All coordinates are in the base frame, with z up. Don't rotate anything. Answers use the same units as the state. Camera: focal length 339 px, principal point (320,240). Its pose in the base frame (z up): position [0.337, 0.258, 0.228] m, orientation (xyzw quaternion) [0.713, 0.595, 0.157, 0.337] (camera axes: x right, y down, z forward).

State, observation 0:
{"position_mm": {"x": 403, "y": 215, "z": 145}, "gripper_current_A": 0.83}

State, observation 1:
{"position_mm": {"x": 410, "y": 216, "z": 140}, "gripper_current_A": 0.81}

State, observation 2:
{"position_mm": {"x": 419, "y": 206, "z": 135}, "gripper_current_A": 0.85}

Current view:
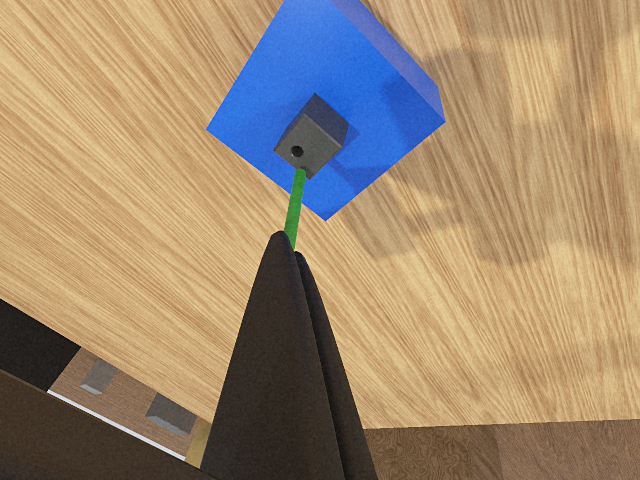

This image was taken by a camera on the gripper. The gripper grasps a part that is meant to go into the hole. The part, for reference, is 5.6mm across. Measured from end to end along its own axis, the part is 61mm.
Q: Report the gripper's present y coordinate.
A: 206 mm
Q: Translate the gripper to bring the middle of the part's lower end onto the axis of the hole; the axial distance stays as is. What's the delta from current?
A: {"x": -9, "y": 0, "z": 0}
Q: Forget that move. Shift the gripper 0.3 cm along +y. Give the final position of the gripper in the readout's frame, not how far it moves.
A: {"x": 419, "y": 209, "z": 135}
